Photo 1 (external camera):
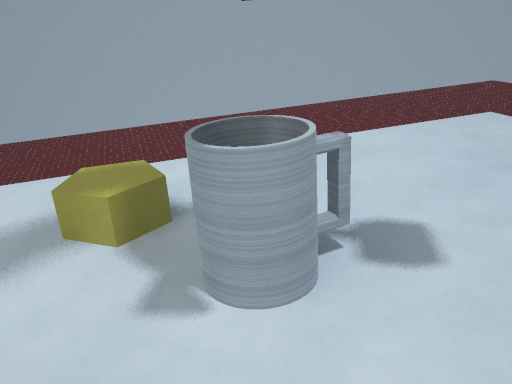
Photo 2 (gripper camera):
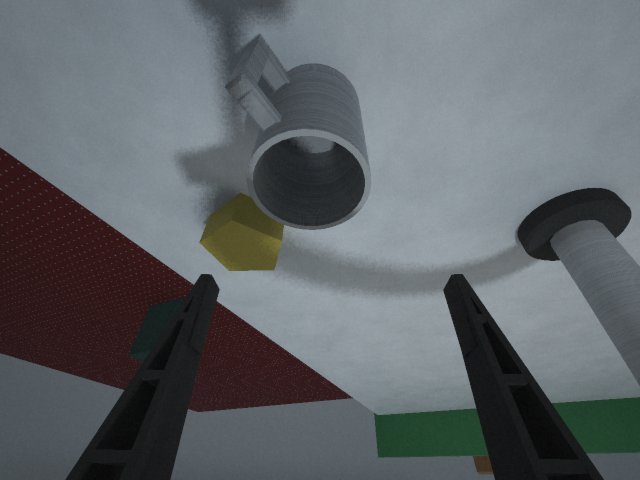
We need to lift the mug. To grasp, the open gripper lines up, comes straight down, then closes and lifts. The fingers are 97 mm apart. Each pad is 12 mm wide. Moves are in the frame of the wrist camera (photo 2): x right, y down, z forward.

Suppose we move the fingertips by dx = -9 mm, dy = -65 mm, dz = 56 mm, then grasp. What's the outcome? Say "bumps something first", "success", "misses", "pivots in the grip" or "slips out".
success

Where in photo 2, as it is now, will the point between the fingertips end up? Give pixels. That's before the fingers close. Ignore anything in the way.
(312, 163)
